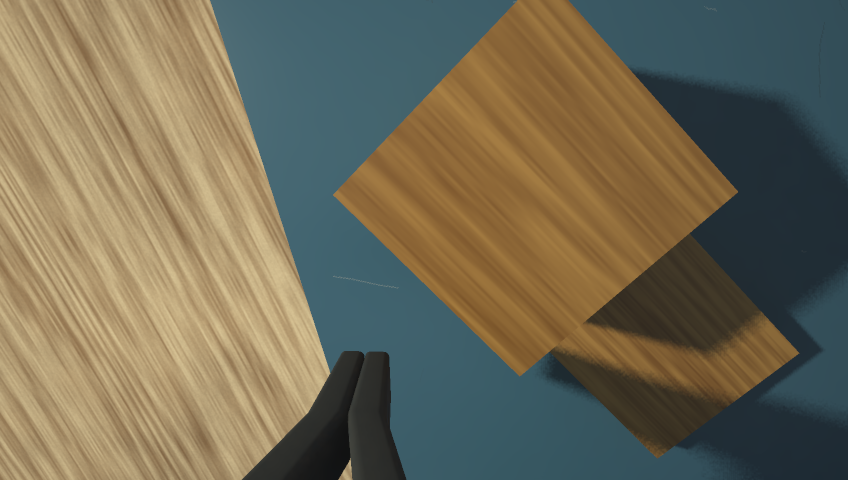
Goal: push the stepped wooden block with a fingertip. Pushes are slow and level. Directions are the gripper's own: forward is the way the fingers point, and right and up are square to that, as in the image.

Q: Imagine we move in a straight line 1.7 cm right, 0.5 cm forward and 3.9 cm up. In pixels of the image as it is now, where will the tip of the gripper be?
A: (441, 207)

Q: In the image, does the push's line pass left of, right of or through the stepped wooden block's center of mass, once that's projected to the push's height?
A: Left of it

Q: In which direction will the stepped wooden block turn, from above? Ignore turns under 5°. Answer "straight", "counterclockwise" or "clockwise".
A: clockwise

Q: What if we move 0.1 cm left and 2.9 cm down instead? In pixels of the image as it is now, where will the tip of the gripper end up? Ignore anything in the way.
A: (370, 473)

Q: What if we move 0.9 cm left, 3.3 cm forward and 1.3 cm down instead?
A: (357, 346)

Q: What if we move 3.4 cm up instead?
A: (357, 238)

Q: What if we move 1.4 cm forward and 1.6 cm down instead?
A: (378, 394)

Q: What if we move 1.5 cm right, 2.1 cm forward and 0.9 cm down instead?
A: (434, 360)

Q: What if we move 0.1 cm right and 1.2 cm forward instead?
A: (379, 348)

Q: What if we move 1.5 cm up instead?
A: (362, 317)
